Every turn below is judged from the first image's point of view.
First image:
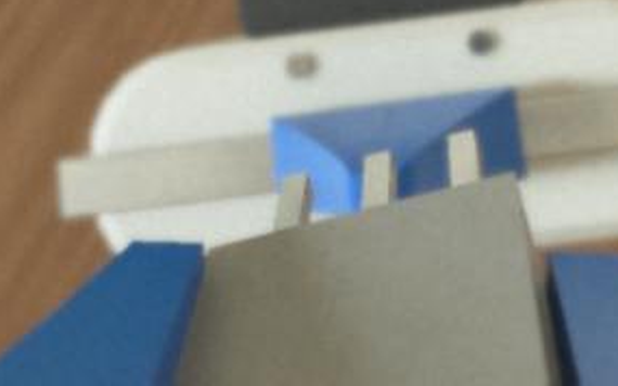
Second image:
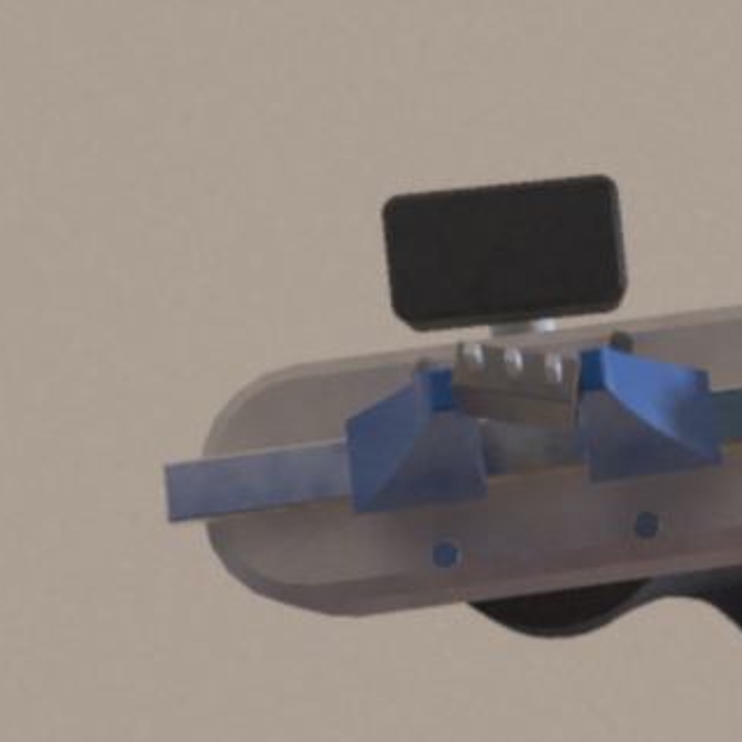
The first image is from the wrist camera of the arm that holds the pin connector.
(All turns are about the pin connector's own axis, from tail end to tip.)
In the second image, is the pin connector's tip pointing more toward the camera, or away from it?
toward

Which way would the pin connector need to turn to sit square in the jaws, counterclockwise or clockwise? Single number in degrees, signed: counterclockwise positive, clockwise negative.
-16.8

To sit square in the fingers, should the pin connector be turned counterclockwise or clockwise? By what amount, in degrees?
clockwise, 16.8°
